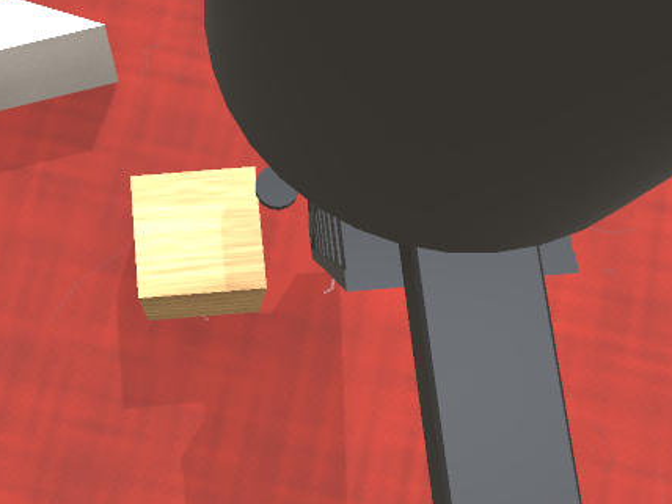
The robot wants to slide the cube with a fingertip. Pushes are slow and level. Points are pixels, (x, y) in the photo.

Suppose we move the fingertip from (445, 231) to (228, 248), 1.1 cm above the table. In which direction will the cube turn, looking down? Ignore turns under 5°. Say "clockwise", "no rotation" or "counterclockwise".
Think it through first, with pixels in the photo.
In the photo, it goes mostly left.
The center of mass is at (198, 248).
The push's line passes through the center of mass.
Pushing left, through the center of mass, slides it with almost no turn.
Answer: no rotation
